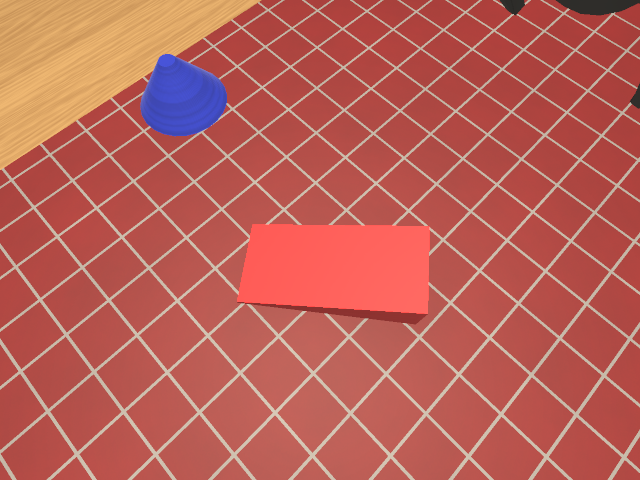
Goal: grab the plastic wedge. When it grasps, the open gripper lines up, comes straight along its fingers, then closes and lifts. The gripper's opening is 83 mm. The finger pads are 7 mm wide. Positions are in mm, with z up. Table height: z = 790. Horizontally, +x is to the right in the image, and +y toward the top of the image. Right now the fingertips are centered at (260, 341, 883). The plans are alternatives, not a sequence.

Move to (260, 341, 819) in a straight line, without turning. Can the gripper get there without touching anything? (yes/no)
yes

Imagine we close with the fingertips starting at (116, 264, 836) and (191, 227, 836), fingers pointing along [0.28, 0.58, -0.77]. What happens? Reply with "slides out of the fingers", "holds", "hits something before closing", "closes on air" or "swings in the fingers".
closes on air

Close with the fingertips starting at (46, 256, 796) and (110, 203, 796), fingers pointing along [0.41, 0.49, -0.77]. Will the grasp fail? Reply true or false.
true

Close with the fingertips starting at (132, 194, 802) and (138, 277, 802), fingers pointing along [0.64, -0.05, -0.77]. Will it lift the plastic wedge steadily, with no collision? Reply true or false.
true

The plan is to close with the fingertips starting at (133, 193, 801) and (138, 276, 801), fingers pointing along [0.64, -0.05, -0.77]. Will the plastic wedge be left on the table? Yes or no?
No

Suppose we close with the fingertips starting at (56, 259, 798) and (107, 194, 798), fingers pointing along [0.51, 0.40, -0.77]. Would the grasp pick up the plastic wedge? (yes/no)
no

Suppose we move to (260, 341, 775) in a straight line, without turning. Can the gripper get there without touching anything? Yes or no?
No

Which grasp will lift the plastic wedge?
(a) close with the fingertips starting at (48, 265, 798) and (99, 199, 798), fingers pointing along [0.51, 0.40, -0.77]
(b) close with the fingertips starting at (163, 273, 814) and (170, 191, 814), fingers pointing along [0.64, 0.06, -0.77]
(b)

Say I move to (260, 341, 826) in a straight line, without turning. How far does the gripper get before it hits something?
All the way

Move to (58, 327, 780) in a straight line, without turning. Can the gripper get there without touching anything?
No
